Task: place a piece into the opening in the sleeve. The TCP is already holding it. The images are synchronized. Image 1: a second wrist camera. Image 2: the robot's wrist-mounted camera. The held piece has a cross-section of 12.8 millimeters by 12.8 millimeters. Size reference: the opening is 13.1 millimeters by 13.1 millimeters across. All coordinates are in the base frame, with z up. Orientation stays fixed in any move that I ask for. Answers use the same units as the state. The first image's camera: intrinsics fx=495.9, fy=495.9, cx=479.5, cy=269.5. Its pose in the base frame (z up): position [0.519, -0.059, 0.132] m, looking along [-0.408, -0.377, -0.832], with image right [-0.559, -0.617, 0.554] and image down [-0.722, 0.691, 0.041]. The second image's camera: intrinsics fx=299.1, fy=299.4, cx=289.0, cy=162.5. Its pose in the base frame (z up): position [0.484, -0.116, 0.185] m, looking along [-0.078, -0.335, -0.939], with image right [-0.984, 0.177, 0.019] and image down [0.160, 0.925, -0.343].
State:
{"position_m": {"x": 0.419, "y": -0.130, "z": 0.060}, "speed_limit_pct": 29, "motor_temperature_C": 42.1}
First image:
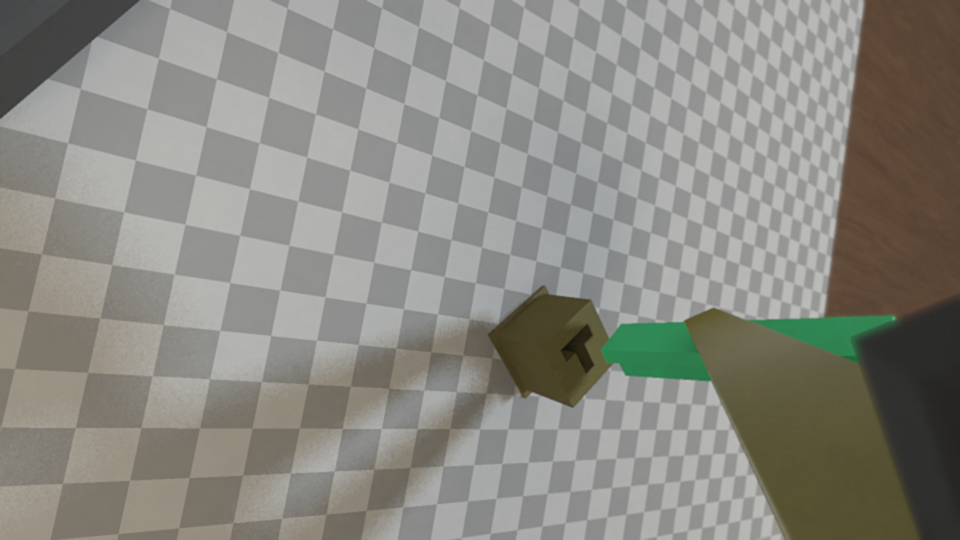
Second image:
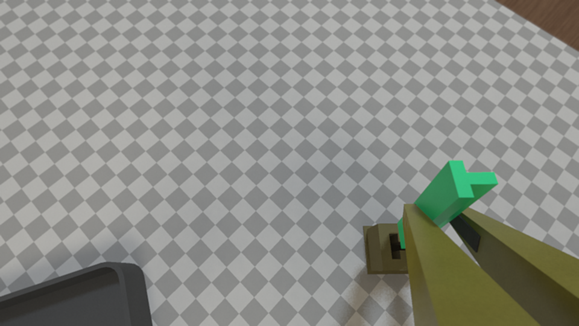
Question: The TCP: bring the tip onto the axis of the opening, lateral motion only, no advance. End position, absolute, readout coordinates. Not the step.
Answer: {"x": 0.421, "y": -0.126, "z": 0.060}
